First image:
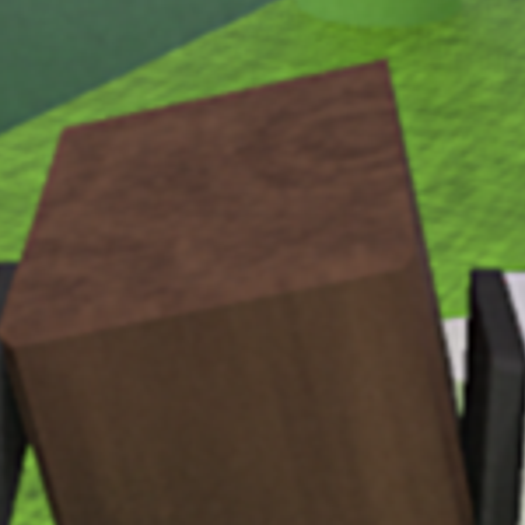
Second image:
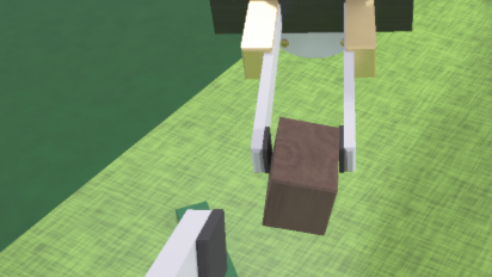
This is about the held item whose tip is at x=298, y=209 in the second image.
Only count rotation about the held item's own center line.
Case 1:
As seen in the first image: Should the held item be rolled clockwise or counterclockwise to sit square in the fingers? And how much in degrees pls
Clockwise, 14 degrees

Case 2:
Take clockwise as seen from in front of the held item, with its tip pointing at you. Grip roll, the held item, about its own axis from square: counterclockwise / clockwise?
Clockwise
